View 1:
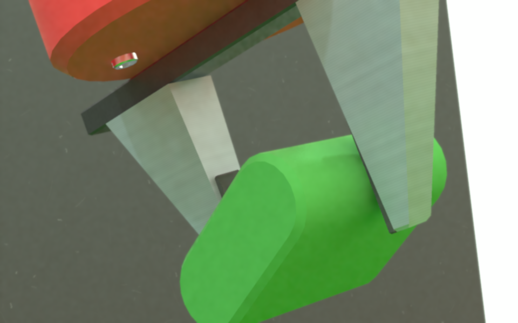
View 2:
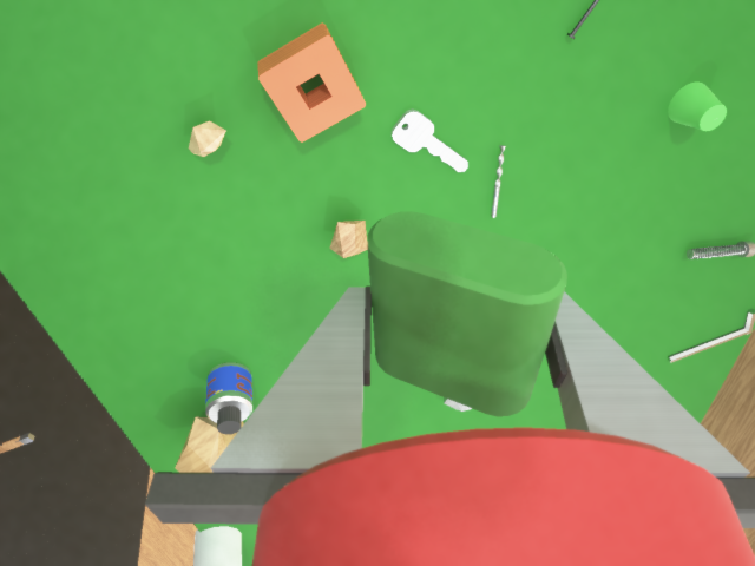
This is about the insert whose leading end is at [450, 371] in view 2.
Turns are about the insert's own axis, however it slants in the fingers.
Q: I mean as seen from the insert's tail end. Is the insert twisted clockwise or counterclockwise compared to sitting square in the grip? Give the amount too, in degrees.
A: clockwise, 26°
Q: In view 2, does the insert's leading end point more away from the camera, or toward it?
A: away
